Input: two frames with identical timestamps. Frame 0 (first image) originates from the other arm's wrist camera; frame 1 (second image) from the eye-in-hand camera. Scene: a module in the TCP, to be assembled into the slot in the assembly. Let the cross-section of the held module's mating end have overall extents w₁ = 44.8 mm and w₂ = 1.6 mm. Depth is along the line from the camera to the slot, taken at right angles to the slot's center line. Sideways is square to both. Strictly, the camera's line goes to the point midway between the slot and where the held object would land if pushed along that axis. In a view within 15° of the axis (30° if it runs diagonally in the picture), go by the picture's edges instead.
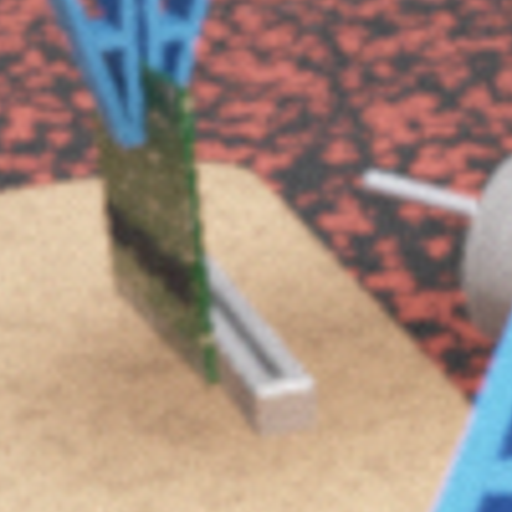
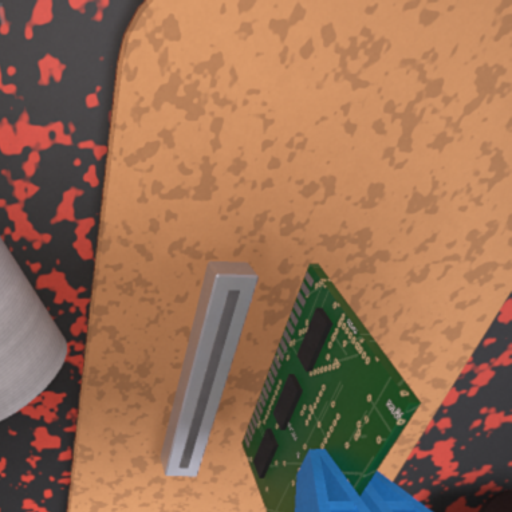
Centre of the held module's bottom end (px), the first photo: [162, 335]
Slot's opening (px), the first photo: [228, 313]
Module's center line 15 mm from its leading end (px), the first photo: [151, 232]
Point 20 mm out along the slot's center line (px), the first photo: [220, 184]
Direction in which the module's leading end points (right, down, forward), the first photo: [0.07, 0.93, 0.35]
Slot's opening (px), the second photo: [205, 390]
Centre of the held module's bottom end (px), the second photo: [274, 365]
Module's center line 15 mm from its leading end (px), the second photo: [297, 412]
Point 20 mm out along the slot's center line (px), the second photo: [229, 446]
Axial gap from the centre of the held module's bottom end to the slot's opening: 2.4 mm
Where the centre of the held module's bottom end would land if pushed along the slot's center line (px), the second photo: [270, 359]
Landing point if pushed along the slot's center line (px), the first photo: [164, 350]

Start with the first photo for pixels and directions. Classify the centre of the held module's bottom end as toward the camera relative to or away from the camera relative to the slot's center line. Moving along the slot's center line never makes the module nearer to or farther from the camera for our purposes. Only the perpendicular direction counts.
Toward

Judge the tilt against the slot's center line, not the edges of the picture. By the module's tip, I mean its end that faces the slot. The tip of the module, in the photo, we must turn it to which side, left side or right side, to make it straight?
left

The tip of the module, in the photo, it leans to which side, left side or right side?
right

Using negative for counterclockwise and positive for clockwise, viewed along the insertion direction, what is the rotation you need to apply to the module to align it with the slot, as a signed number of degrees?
+2°

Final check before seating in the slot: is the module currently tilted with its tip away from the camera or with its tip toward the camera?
It is tilted with its tip 5° toward the camera.

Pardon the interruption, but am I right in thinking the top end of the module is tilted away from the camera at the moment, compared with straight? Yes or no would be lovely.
Yes
